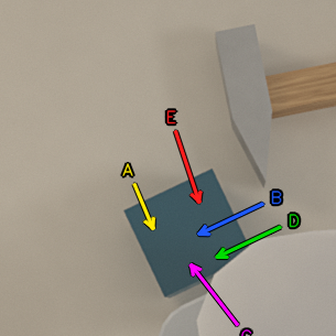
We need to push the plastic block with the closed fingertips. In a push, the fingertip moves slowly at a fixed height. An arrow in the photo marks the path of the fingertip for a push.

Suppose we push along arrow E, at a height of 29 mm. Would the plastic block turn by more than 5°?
Yes.
